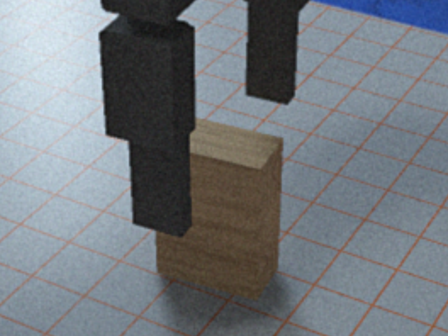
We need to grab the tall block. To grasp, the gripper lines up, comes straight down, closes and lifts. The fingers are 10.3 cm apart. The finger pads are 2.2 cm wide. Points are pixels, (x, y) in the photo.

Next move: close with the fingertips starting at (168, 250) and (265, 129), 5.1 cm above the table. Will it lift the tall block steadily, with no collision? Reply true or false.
true
